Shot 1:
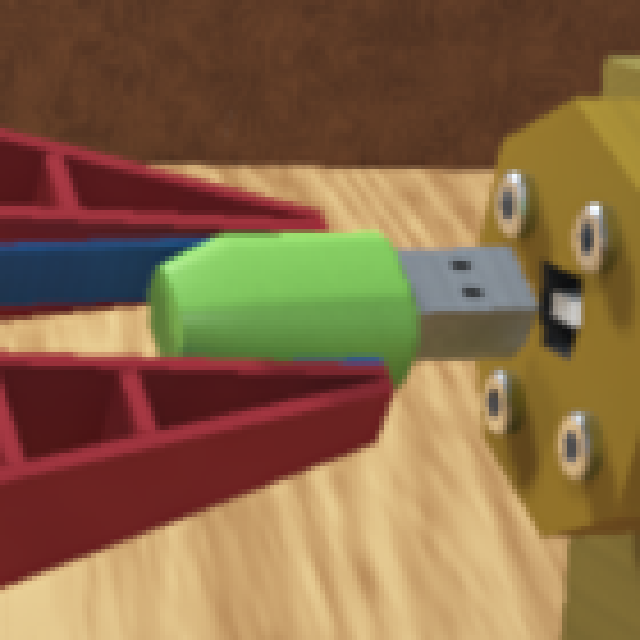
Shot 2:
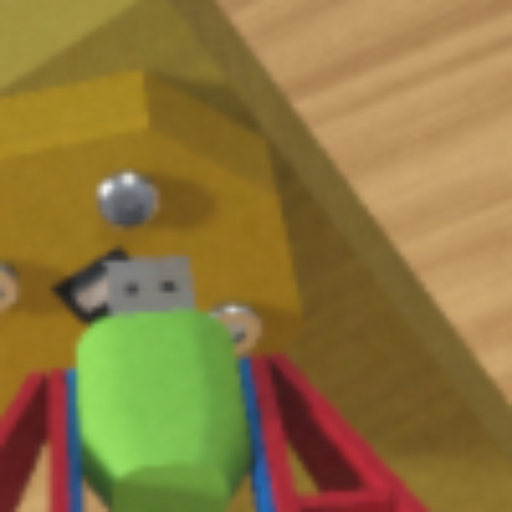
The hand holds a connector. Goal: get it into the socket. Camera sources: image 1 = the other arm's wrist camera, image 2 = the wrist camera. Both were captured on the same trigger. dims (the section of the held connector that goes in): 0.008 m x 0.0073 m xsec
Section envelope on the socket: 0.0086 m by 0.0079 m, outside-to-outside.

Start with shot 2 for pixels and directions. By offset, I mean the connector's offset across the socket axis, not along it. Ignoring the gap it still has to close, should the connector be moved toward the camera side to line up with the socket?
No

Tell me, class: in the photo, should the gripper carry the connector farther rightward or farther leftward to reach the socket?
It should carry it farther leftward.

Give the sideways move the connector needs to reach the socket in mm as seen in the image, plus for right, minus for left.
-4.2 mm

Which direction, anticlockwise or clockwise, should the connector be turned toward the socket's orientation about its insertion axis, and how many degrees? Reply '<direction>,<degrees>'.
anticlockwise,32

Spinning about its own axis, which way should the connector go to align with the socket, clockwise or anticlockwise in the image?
It should go anticlockwise.
